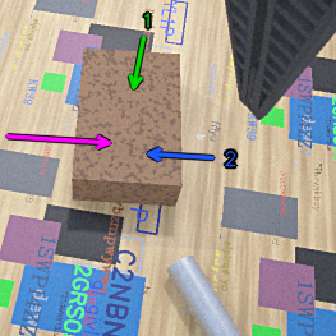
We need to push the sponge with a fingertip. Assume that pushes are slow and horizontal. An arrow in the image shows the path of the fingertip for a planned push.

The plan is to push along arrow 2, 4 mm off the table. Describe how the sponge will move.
It slides, and turns clockwise by about 15° (seen from above).
